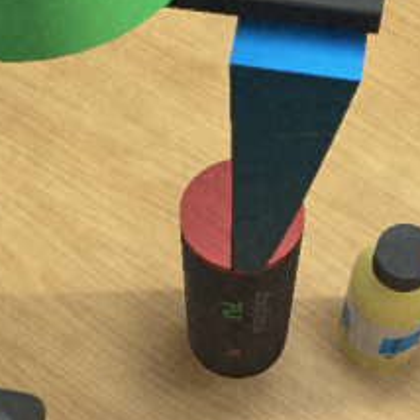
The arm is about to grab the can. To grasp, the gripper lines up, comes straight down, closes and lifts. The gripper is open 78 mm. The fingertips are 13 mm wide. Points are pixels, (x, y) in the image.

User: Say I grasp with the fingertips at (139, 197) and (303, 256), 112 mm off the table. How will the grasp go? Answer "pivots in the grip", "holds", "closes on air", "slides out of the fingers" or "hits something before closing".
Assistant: holds
